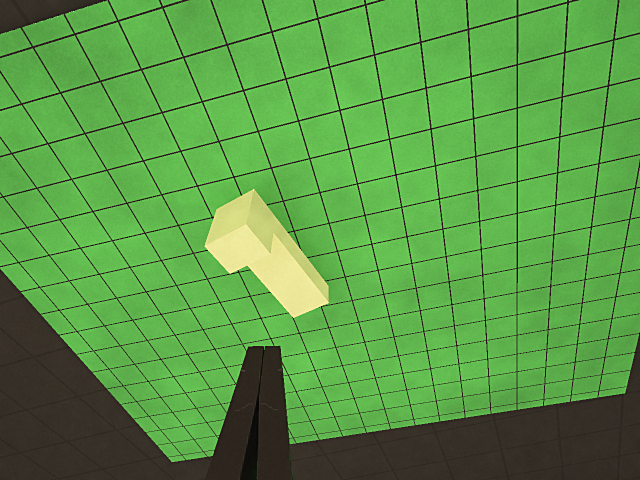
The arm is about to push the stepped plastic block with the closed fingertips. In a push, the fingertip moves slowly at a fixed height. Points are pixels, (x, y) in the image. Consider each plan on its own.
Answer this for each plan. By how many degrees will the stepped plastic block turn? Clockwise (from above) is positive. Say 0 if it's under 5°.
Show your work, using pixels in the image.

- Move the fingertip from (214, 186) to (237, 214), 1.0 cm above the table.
Center of mass: (267, 253)
The line of the push goes through the center of mass.
That leaves almost no lever to turn it.
Answer: 0

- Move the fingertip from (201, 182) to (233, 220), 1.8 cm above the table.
Center of mass: (267, 253)
The line of the push goes through the center of mass.
That leaves almost no lever to turn it.
Answer: 0
